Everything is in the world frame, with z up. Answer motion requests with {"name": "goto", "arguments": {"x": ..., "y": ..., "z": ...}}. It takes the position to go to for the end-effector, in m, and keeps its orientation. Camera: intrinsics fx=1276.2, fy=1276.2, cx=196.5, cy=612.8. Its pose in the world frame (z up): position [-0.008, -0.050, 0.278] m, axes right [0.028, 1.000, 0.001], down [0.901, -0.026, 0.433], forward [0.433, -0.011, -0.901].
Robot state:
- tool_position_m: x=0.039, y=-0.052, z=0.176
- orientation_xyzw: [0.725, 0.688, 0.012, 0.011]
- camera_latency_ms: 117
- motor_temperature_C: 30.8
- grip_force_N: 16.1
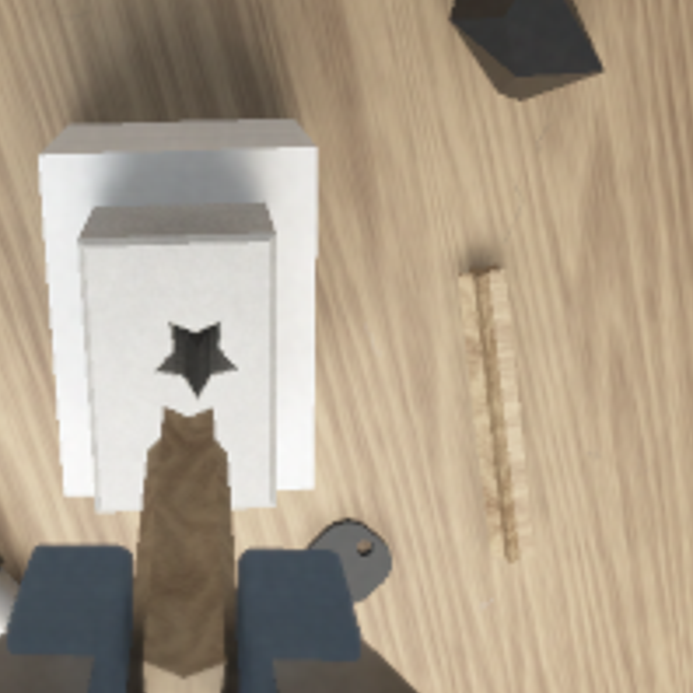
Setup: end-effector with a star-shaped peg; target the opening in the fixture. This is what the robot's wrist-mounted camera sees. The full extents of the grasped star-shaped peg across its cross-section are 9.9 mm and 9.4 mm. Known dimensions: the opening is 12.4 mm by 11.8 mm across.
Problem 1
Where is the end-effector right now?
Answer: x=0.039, y=-0.052, z=0.176
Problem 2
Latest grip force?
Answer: 16.1 N
